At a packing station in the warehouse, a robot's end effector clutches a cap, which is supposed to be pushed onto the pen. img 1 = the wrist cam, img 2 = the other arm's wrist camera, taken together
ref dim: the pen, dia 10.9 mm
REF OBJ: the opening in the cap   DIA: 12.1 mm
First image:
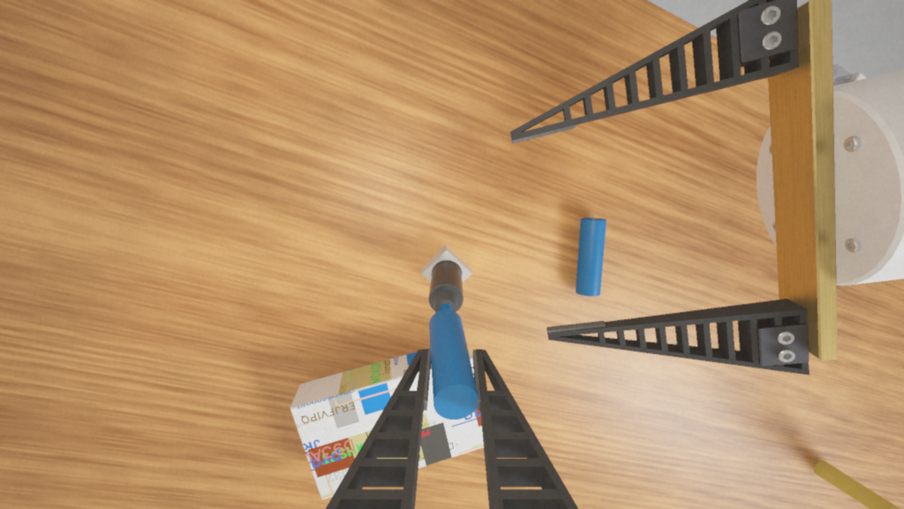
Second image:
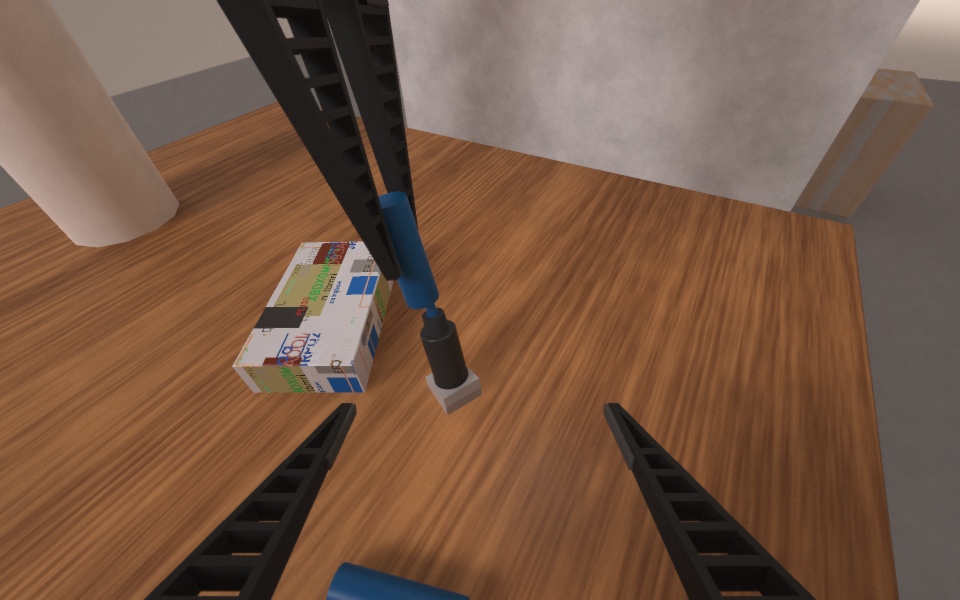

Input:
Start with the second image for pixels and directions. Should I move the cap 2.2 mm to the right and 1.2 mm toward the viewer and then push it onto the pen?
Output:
Not yet. Swing the cap's rear end 2.6° to the right and 4.5° away from the viewer, pivoting on its leading end. Then make that move, and push it straight on.
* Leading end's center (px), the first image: (445, 323)
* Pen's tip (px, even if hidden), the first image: (445, 315)
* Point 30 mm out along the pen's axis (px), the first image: (444, 359)
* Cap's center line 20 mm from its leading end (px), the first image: (449, 352)
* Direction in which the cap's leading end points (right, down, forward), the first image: [-0.09, -0.37, 0.92]
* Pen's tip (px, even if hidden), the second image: (429, 303)
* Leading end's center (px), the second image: (423, 299)
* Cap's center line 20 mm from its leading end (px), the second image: (408, 259)
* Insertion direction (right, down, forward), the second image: [0.18, 0.83, 0.52]
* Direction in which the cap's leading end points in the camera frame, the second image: [0.20, 0.78, 0.59]
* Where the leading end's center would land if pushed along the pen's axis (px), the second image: (424, 303)
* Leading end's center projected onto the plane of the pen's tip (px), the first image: (445, 320)
